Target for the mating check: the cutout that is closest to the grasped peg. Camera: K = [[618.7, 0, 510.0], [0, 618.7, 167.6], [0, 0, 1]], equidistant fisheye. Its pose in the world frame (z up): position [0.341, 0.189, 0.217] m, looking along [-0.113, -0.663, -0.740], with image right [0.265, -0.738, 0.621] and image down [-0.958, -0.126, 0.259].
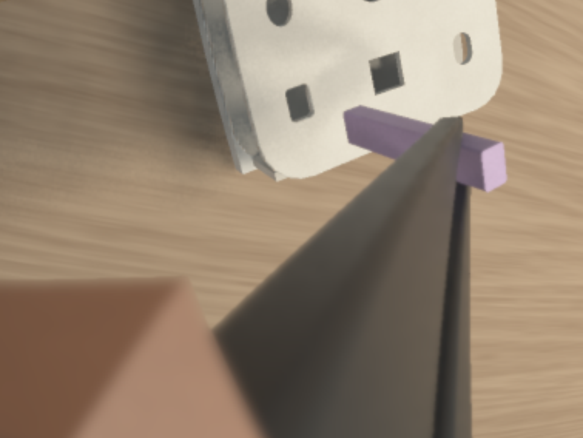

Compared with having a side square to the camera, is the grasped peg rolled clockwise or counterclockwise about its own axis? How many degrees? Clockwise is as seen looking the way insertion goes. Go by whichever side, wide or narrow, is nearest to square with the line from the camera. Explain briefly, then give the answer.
Across its leading end, its midline runs from [352, 107] to [358, 140]
Square to the camera, that would run from [360, 107] to [350, 141]
So it's rolled about 33° counterclockwise
Answer: 33 deg counterclockwise
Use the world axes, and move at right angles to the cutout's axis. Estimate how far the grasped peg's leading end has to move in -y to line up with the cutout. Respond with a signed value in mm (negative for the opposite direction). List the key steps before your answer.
Move down in the image ≈ -0.2 mm, along [-0.99, 0.14, 0.05]
Move away from the camera ≈ -3.1 mm, along [-0.15, -0.99, -0.06]
y: -0.2 × 0.14 + -3.1 × -0.99 = 3.0 mm
Answer: -3.0
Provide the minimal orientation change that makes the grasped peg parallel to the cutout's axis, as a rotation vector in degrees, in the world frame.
[-5, -1, 0]
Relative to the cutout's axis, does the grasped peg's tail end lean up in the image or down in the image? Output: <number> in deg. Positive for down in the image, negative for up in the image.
-2
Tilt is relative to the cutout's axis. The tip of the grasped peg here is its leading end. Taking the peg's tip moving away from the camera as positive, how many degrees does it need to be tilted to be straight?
5°
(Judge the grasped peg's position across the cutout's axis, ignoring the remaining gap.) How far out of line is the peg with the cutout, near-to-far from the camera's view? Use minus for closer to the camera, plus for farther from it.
+3.1 mm
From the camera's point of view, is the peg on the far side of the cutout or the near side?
The far side
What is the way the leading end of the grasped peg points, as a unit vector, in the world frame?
[-0.05, 0.15, -0.99]
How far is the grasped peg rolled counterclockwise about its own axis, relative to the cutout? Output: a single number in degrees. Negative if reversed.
-1
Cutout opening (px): [299, 103]
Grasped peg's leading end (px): [355, 124]
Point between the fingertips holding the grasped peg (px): [455, 149]
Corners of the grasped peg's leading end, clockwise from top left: [342, 111], [362, 104], [367, 136], [348, 144]
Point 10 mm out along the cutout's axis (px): [313, 108]
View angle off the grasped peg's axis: 36 deg
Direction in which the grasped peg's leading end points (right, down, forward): [-0.74, -0.22, 0.63]
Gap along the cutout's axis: 31.6 mm
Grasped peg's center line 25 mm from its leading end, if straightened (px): [405, 142]
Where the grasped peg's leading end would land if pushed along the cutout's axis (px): [307, 106]
